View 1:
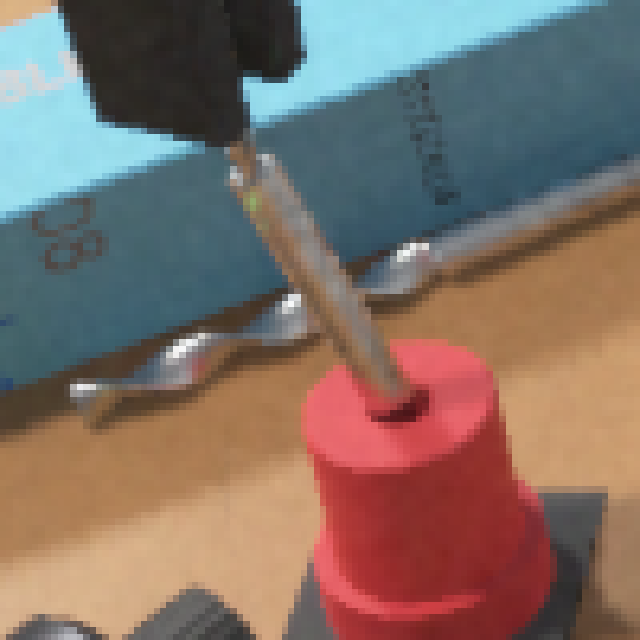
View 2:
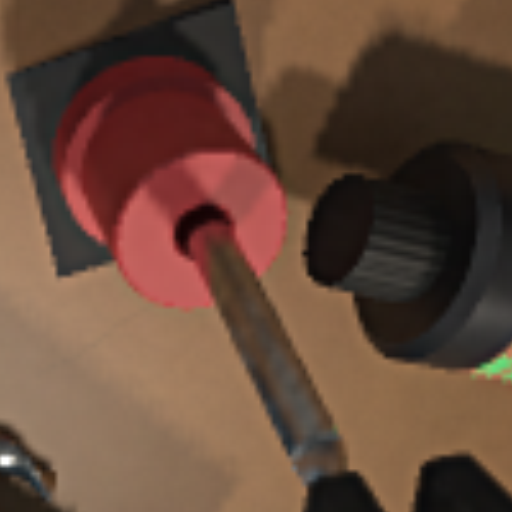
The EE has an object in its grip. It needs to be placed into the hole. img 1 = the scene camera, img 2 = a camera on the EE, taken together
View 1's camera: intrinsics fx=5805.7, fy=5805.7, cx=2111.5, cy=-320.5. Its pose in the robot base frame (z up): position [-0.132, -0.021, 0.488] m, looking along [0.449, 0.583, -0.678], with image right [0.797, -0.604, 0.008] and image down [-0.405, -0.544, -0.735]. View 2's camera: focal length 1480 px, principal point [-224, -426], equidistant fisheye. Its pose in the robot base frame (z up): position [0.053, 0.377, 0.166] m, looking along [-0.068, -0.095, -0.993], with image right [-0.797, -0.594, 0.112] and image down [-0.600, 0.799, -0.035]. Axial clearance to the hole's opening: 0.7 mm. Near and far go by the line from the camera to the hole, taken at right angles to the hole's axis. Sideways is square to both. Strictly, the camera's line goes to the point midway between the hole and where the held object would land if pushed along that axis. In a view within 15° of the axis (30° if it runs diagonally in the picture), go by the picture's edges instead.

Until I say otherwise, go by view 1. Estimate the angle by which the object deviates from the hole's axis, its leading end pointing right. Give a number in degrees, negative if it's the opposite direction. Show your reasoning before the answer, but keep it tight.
Leading end at [392, 399]
30 mm back along its center line: [262, 186]
If it were straight, that would be at [342, 177]
The difference has a component of 80.6 px left
At about 10.56 px/mm, that's 80.6 / 10.56 = 7.6 mm
Its back end leans asin(7.6 / 30) = 15° that way, so its leading end points right
Answer: 15
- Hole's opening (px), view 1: [399, 402]
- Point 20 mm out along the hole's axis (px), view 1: [366, 256]
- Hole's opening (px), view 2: [203, 231]
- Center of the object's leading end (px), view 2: [209, 237]
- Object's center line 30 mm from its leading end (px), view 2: [308, 434]
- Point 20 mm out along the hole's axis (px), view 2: [258, 316]
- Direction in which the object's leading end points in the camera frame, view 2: [-0.08, -0.26, 0.96]
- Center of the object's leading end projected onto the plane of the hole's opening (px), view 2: [207, 234]
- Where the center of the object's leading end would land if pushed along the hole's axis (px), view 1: [393, 404]
